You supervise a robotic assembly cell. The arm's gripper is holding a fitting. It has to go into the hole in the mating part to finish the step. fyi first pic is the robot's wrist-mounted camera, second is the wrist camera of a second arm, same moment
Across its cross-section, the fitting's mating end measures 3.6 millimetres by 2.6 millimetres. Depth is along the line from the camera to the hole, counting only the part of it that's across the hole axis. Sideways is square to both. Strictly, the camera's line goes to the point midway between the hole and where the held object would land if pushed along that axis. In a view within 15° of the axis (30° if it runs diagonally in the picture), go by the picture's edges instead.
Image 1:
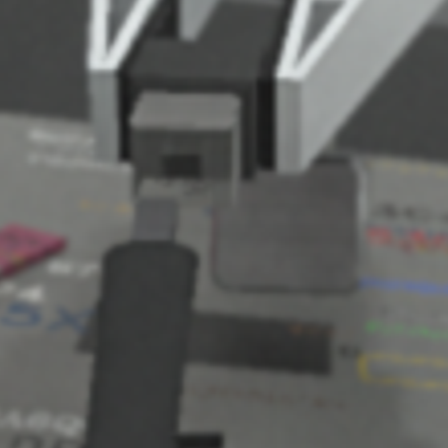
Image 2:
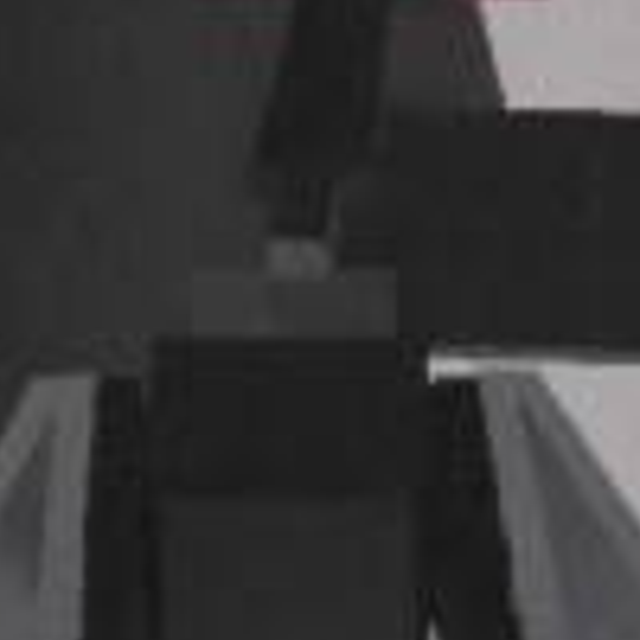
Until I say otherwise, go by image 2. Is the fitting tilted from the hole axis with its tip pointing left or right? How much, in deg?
Left, 4.5°

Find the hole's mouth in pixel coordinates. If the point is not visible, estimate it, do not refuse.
[294, 346]

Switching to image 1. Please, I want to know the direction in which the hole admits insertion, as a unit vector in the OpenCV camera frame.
[-0.05, -0.41, 0.91]

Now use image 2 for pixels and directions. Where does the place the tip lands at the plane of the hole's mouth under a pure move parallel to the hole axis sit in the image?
[294, 404]

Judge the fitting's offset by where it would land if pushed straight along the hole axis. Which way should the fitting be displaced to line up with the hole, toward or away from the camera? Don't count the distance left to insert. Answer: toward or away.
toward

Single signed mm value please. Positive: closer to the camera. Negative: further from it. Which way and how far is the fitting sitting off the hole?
-3

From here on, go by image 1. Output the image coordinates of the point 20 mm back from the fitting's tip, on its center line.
[142, 337]

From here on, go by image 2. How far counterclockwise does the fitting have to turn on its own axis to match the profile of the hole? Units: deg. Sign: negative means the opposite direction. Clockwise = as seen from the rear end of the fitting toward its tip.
1.4

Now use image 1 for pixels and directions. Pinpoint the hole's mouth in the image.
[181, 168]

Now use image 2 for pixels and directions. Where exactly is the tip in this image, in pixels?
[298, 259]

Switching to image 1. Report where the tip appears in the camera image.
[157, 208]

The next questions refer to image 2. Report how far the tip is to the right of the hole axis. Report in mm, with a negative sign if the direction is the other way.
0

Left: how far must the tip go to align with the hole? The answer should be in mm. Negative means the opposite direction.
0

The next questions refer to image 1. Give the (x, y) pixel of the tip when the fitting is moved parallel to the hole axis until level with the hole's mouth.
[180, 137]

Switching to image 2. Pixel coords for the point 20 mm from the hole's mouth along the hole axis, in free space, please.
[298, 182]

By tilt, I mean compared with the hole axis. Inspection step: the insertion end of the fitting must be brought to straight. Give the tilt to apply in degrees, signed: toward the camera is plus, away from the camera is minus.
5.5°

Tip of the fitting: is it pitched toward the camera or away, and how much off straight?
Away, 5.5°

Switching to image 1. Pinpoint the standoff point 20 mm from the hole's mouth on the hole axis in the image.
[153, 257]

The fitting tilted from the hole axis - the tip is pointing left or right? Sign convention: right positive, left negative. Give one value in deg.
-6.0

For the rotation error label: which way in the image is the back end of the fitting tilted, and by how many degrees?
Right, 6.0°
